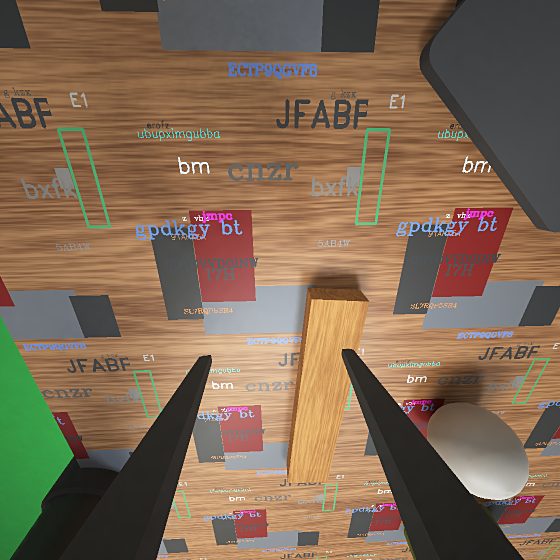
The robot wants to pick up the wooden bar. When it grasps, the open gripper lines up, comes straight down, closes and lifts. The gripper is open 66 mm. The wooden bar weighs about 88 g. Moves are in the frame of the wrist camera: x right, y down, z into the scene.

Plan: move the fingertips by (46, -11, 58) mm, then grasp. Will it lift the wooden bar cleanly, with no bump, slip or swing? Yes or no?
Yes

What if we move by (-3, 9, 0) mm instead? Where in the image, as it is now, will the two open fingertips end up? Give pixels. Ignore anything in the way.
(204, 375) and (335, 368)

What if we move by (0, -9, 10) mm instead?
(216, 336) and (337, 331)

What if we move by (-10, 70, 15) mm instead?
(202, 472) and (318, 465)

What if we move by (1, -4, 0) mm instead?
(212, 350) and (342, 344)
